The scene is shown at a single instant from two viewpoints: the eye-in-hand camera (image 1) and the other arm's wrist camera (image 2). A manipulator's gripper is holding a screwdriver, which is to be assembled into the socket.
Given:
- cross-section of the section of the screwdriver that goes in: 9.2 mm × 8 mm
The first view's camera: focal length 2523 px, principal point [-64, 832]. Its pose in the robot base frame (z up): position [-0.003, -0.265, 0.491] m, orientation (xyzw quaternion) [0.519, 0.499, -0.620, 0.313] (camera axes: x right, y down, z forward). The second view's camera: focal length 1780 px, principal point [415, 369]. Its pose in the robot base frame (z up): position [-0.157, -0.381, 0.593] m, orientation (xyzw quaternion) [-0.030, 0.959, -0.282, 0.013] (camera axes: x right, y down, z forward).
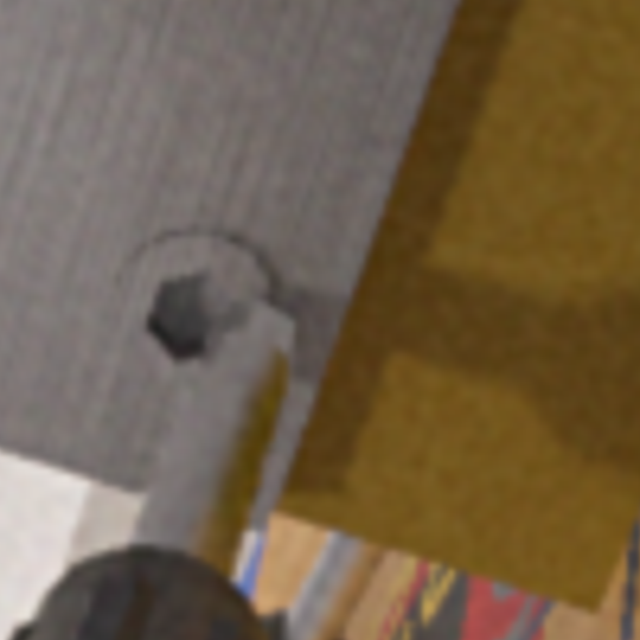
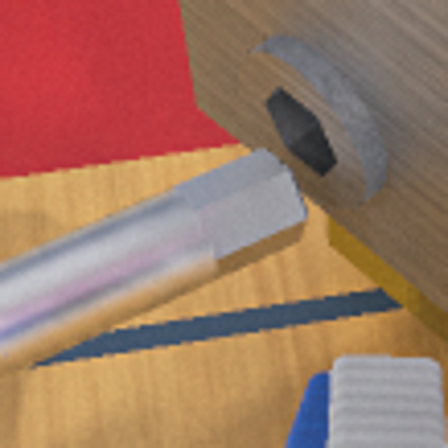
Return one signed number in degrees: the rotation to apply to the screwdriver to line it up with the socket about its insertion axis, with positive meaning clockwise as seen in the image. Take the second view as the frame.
15
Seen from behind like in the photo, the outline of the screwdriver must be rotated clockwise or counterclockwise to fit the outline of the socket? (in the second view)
clockwise
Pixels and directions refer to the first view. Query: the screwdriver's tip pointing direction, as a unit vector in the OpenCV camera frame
[0.22, -0.51, 0.83]
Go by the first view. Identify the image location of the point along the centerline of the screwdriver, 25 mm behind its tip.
[222, 435]
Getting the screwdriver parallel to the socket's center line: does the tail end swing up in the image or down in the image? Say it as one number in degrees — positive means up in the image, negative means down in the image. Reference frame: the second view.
-12
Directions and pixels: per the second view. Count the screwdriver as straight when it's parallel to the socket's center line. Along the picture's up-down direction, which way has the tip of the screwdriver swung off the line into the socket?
Downward
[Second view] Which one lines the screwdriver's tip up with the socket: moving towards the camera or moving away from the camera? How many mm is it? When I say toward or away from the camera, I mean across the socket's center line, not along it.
5.3 mm towards
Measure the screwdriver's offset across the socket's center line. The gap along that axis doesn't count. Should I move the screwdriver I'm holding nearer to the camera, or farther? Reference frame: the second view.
I should move it nearer.
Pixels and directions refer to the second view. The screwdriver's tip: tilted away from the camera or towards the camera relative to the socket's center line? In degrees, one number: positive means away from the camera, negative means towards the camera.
-2
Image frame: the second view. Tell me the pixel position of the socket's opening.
[300, 132]
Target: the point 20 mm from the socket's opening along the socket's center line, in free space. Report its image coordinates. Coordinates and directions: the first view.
[195, 357]
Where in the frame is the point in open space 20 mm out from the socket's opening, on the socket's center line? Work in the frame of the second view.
[125, 261]
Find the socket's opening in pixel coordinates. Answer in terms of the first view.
[192, 317]
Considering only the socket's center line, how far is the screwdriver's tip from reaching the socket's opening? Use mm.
2.3 mm
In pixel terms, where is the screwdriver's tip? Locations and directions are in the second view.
[286, 192]
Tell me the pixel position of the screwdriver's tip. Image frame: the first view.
[254, 340]
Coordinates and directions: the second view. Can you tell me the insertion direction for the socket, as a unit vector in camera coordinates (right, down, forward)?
[0.71, -0.59, 0.37]
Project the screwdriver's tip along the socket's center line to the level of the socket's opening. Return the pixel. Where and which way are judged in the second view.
[305, 178]
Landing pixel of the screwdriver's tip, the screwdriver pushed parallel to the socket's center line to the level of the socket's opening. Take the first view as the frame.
[253, 335]
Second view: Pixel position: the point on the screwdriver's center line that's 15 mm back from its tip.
[140, 257]
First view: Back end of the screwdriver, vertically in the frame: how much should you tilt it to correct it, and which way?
9°, up
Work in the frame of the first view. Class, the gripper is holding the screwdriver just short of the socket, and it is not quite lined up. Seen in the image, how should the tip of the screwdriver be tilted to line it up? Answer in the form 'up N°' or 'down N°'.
down 9°
